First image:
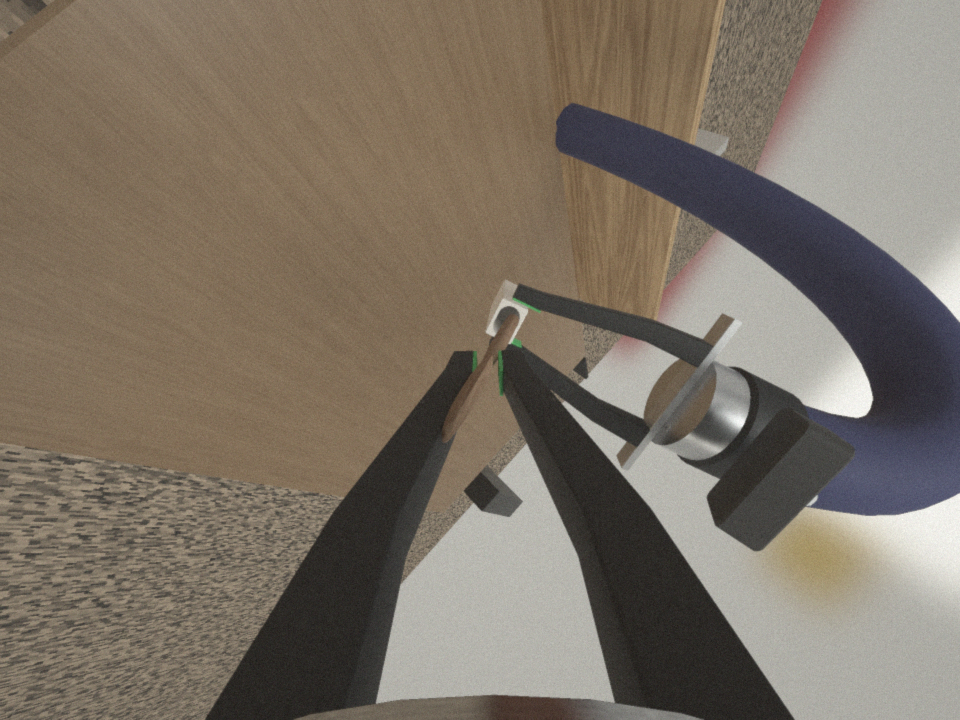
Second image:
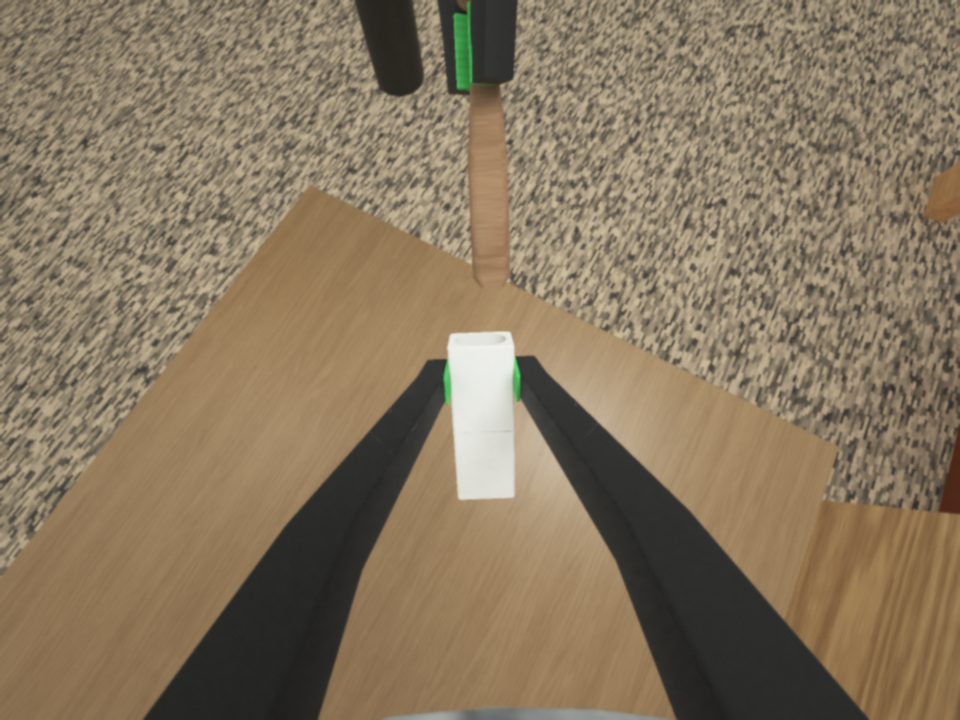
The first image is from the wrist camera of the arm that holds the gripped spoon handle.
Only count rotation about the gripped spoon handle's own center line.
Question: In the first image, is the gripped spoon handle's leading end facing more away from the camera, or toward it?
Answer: away
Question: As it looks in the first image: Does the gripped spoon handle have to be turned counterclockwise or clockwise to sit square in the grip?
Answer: counterclockwise
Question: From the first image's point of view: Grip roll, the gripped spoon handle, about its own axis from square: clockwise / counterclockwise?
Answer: clockwise
